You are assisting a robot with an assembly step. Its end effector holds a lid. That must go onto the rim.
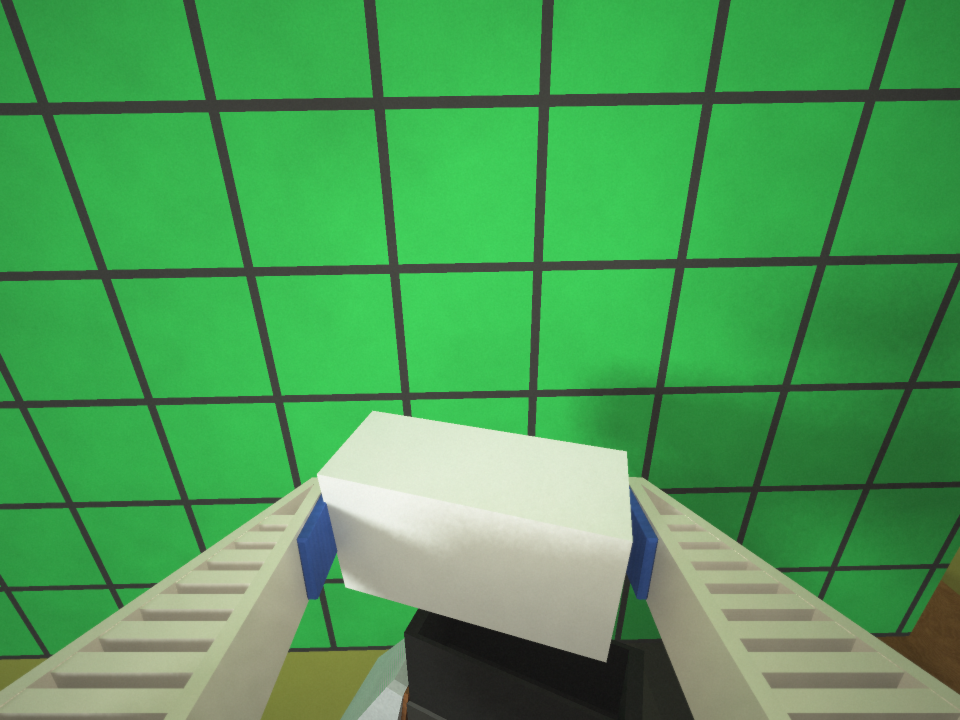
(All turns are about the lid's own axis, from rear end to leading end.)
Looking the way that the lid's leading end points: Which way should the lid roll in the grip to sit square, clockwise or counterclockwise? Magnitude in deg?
Counterclockwise, 16 degrees
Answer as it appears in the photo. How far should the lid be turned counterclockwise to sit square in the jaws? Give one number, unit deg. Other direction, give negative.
16
